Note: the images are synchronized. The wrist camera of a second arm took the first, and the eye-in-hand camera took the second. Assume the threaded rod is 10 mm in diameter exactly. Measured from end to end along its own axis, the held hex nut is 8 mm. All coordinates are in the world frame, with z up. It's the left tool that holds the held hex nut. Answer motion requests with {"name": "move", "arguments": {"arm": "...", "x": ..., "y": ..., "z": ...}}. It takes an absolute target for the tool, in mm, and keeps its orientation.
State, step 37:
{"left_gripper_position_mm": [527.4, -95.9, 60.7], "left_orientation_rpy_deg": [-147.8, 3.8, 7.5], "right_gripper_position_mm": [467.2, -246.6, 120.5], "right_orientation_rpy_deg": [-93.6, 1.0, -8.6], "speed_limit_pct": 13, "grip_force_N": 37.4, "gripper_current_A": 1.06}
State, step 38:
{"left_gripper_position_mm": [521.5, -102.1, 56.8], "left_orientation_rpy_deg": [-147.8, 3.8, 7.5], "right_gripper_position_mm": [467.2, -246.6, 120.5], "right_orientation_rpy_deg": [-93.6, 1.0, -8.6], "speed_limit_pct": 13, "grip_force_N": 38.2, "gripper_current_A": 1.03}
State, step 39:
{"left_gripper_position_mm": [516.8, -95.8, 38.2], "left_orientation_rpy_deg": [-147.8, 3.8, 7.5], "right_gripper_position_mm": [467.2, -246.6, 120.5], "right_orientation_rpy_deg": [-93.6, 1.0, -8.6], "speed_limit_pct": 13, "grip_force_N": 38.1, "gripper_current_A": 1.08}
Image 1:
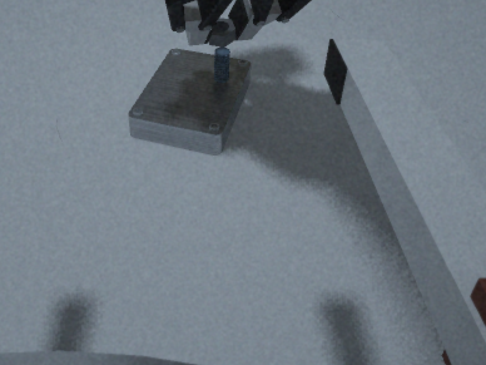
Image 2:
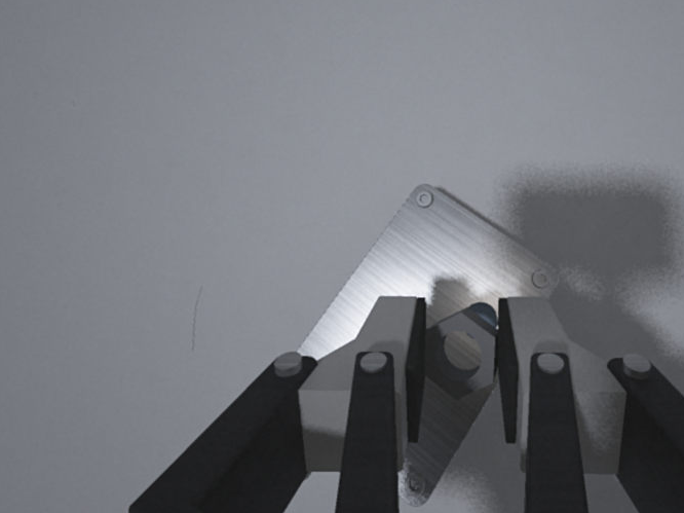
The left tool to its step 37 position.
{"name": "move", "arguments": {"arm": "left", "x": 527.4, "y": -95.9, "z": 60.7}}
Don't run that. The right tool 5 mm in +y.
{"name": "move", "arguments": {"arm": "right", "x": 467.2, "y": -241.6, "z": 120.5}}
